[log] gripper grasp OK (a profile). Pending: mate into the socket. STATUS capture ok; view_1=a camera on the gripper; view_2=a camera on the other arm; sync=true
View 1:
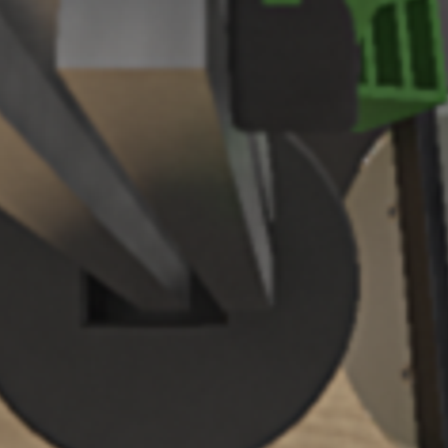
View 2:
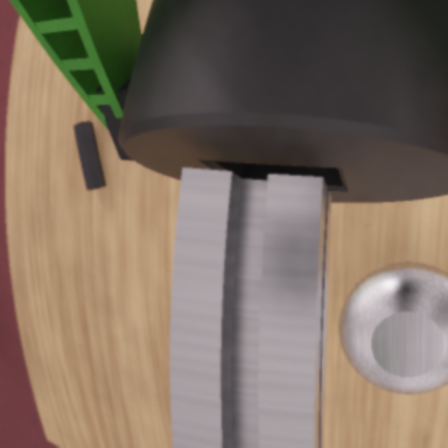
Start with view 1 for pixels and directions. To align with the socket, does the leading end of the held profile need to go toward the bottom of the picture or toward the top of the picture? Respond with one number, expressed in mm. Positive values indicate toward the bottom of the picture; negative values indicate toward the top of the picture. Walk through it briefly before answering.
Tip at [207, 247], socket at [153, 254]
Gap along the axis ≈ 2.8 mm
Pushed straight in, it lands at [208, 249]
Its miss has a component of 5.6 px toward the top of the picture
Scale that way ≈ 6.22 px/mm
Offset = 5.6 / 6.22 = 0.9 mm
So: +0.9
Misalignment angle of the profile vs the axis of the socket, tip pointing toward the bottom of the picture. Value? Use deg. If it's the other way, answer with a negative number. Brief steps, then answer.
Tip at [207, 247]
50 mm back along its center line: [172, 181]
If it were straight, that would be at [175, 181]
The difference has a component of 0.1 px toward the bottom of the picture
At about 8.54 px/mm, that's 0.1 / 8.54 = 0.0 mm
Its rear end leans asin(0.0 / 50) = 0° that way
So: 0
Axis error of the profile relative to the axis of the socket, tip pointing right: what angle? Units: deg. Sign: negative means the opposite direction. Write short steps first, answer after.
Tip at [207, 247]
50 mm back along its center line: [172, 181]
If it were straight, that would be at [175, 181]
The difference has a component of 3.6 px left
At about 8.78 px/mm, that's 3.6 / 8.78 = 0.4 mm
Its rear end leans asin(0.4 / 50) = 0° that way
So: 0
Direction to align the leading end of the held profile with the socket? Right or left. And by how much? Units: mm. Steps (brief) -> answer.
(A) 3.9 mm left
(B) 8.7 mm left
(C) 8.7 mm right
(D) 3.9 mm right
Tip at [207, 247], socket at [153, 254]
Gap along the axis ≈ 2.8 mm
Pushed straight in, it lands at [208, 249]
Its miss has a component of 55.2 px right
Scale that way ≈ 6.37 px/mm
Offset = 55.2 / 6.37 = 8.7 mm
So: B
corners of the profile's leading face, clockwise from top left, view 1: [144, 184], [272, 184], [272, 310], [141, 309]
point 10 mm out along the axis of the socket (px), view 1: [145, 245]
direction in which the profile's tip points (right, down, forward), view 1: [0.02, 0.37, 0.93]
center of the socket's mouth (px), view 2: [280, 178]
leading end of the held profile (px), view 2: [264, 185]
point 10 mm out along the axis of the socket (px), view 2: [276, 234]
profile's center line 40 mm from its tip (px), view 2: [256, 429]
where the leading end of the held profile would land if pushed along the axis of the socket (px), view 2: [266, 167]
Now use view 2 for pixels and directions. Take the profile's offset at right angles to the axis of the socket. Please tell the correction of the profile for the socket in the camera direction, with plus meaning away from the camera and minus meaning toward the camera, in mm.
+8.3 mm
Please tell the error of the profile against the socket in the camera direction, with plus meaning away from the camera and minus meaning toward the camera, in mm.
-8.3 mm
